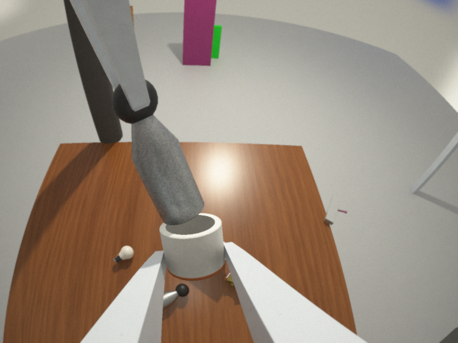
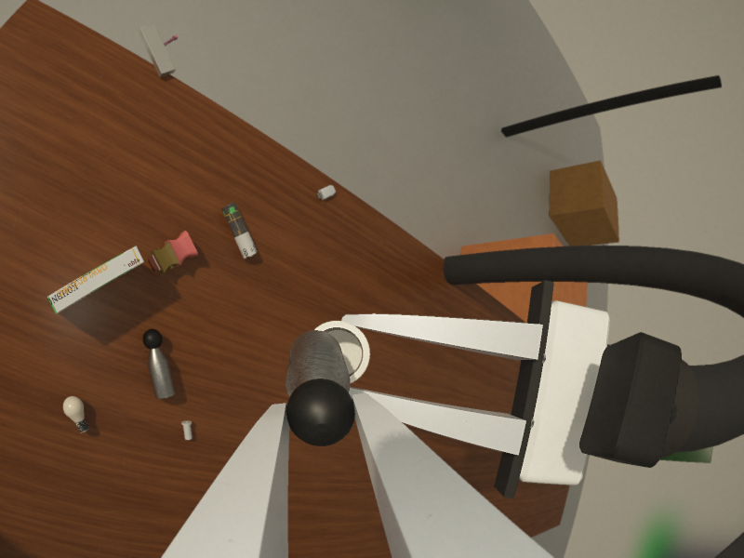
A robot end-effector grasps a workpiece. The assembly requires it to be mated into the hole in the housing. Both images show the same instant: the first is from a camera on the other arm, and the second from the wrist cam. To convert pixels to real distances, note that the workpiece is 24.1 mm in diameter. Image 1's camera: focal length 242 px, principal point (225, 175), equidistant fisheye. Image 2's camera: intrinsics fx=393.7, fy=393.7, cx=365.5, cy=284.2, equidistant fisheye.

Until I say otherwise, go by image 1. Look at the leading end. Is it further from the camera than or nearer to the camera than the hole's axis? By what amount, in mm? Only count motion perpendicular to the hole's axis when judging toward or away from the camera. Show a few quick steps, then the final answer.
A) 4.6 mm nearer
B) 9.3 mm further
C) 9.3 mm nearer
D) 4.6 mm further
Leading end at (183, 211), hole at (190, 224)
Gap along the axis ≈ 3.7 mm
Pushed straight in, it lands at (184, 218)
Its miss has a component of 6.7 px further from the camera
Scale that way ≈ 0.72 px/mm
Offset = 6.7 / 0.72 = 9.3 mm
Answer: B
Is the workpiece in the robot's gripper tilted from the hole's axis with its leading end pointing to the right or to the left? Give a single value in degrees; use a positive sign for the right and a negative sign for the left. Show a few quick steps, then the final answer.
Leading end at (183, 211)
50 mm back along its center line: (143, 122)
If it were straight, that would be at (172, 114)
The difference has a component of 28.2 px to the left
At about 2.08 px/mm, that's 28.2 / 2.08 = 13.6 mm
Its rear end leans asin(13.6 / 50) = 16° that way, so its leading end points to the right
Answer: +16
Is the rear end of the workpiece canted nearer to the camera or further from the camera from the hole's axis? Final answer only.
Nearer
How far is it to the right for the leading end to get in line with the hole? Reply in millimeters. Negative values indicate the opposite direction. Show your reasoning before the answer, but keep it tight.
Leading end at (183, 211), hole at (190, 224)
Gap along the axis ≈ 3.7 mm
Pushed straight in, it lands at (184, 218)
Its miss has a component of 5.0 px to the left
Scale that way ≈ 1.94 px/mm
Offset = 5.0 / 1.94 = 2.6 mm
Answer: +2.6
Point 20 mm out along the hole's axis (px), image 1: (185, 185)
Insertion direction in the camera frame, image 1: [0.08, 0.98, 0.20]
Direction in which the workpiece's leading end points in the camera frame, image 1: [0.31, 0.87, 0.39]
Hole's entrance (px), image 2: (336, 353)
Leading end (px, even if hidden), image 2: (315, 355)
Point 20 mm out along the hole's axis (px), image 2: (335, 353)
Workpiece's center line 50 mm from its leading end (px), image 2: (319, 398)
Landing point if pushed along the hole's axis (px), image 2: (316, 355)
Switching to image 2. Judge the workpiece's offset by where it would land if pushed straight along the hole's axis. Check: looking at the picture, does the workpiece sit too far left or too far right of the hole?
Too far left
